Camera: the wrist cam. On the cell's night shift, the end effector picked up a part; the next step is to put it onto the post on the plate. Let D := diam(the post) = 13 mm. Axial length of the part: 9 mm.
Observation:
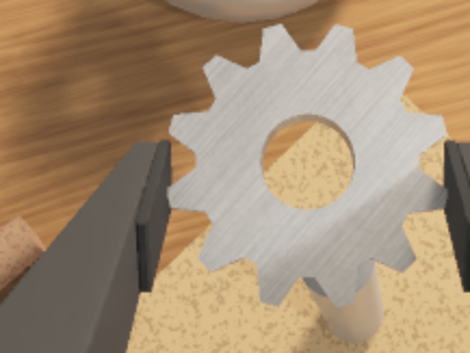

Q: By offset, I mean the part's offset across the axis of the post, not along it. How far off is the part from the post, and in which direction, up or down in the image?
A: 10.8 mm up
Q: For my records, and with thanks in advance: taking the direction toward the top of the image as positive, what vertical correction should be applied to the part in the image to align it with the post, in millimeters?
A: -10.8 mm
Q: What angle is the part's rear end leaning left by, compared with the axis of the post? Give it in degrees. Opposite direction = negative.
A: -5
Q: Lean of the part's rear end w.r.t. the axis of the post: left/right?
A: Right
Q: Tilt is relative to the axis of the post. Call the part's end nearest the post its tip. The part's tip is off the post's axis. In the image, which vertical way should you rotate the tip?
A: Down
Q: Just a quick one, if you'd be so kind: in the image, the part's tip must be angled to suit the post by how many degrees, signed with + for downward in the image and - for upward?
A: +11°
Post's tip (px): (335,258)
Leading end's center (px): (307,166)
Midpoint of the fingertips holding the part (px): (307,171)
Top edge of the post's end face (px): (335,219)
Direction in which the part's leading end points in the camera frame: [0.00, 0.24, 0.97]
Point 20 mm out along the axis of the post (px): (327,233)
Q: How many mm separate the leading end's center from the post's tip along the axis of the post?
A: Hard to tell when looking along the axis: probably 15 to 34 mm. A look from the side would settle it.
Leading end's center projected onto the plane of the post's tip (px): (317,194)
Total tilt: 12 degrees
